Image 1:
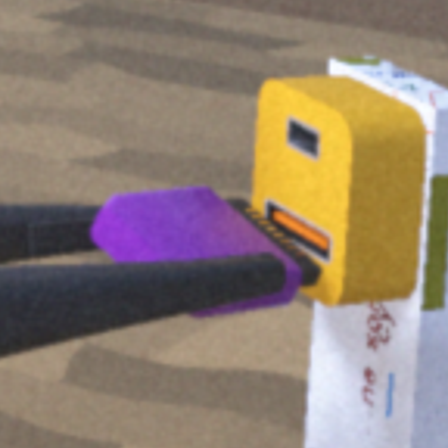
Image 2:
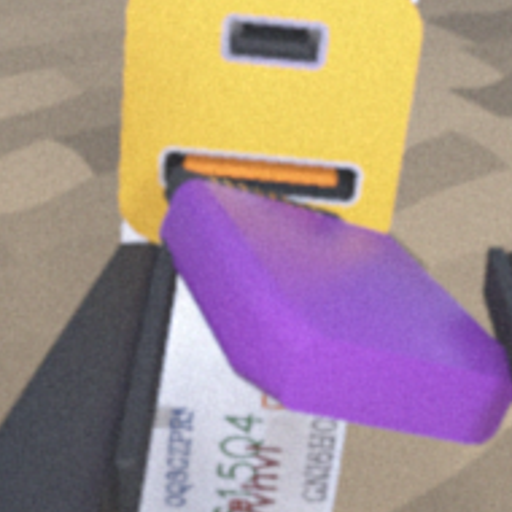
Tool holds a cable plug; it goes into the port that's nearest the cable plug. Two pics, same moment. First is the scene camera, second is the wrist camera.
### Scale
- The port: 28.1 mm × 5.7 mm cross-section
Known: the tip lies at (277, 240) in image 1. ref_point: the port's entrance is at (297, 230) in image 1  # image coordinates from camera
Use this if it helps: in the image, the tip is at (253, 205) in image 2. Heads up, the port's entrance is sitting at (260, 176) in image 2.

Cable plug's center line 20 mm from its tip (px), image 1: (218, 248)
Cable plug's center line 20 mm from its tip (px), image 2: (307, 272)
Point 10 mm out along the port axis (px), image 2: (258, 212)
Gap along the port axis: 4 mm
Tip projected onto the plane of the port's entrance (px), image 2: (254, 189)
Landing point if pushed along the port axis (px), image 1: (295, 239)
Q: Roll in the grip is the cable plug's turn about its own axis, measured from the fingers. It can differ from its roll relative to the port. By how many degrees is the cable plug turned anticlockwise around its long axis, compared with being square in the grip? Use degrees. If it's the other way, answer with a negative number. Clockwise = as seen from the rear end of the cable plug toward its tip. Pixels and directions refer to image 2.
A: -23.8
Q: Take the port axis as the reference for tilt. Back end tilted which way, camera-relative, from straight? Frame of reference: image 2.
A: Toward the camera.
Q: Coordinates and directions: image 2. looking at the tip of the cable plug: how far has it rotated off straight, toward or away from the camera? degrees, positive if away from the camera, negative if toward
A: +5.7°
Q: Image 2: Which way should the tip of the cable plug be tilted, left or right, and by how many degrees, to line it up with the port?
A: Right, 20.9 degrees
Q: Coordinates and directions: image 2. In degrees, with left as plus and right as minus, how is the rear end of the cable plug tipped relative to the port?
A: -20.9°
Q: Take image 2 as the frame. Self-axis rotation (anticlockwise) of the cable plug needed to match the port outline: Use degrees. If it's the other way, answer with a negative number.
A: 20.3
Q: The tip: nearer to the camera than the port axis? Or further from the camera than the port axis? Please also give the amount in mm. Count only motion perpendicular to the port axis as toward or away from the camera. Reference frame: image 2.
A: 2 mm further
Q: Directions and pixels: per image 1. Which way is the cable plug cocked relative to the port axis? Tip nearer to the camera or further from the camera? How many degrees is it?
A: 21.6° further
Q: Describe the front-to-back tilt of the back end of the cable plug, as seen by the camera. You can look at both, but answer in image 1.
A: Leaning toward the camera
